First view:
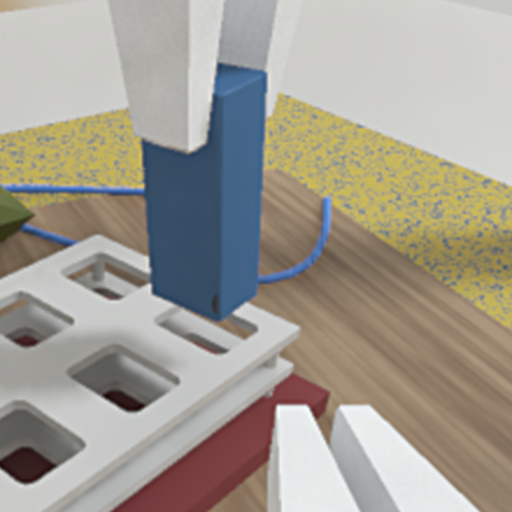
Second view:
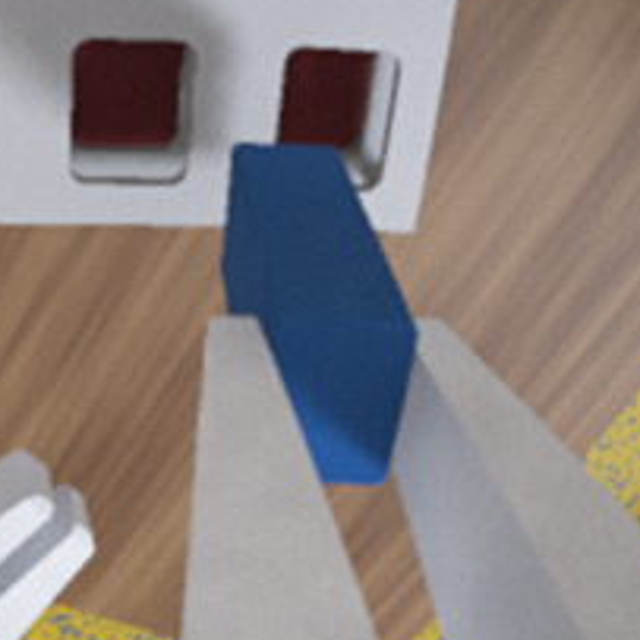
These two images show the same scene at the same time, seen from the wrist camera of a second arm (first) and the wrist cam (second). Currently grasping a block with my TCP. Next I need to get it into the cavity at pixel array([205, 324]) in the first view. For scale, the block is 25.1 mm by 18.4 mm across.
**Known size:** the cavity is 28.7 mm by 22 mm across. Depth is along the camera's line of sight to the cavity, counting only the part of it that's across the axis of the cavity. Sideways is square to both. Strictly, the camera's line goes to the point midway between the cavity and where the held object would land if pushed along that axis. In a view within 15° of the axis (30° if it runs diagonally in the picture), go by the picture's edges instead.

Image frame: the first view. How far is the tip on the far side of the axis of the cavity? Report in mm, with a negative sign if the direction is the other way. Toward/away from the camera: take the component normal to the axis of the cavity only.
-15.9
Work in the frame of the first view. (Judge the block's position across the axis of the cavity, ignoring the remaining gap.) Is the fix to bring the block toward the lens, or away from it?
Away from the lens, 15.9 mm.
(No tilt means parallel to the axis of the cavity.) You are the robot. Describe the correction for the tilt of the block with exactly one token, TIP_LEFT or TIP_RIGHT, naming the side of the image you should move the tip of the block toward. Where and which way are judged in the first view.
TIP_LEFT
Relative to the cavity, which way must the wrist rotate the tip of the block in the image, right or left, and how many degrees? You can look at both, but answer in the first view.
Left, 5 degrees
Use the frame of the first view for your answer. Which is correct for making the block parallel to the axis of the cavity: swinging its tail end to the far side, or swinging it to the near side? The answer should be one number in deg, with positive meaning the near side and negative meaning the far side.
-1
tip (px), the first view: [203, 294]
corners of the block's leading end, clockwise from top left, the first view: [150, 294], [190, 268], [257, 294], [218, 323]
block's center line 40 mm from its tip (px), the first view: [202, 151]
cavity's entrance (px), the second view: [335, 121]
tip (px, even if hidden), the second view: [279, 212]
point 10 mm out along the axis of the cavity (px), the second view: [348, 144]
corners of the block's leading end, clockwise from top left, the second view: [233, 142], [338, 149], [320, 277], [221, 272]
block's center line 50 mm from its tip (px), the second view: [325, 376]
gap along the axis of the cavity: 20.2 mm
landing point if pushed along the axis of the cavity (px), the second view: [258, 160]
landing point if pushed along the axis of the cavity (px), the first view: [198, 353]
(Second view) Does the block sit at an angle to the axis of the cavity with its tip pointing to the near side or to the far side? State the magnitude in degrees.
far side, 4 degrees
